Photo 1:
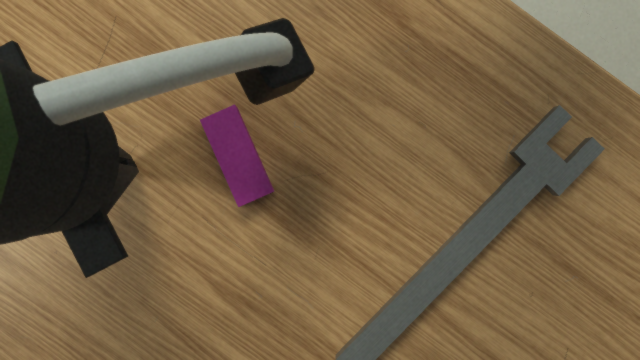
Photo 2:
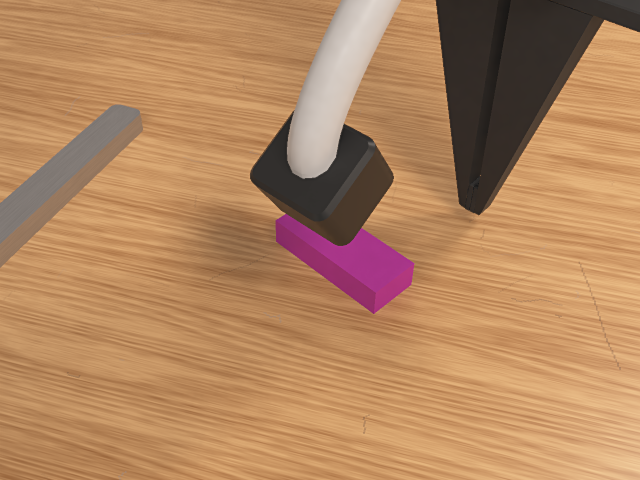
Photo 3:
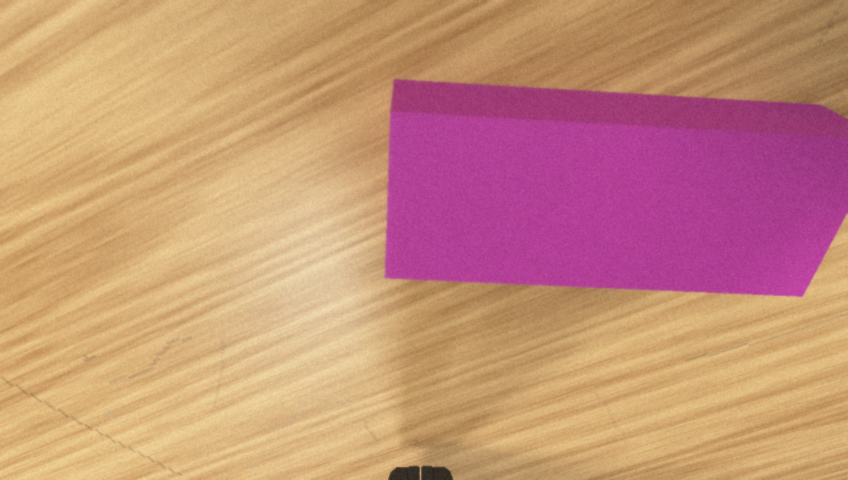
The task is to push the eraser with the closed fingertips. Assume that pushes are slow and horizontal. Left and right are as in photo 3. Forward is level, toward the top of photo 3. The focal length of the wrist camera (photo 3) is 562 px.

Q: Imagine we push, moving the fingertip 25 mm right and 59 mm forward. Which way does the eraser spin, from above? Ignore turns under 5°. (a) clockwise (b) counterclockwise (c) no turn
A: c
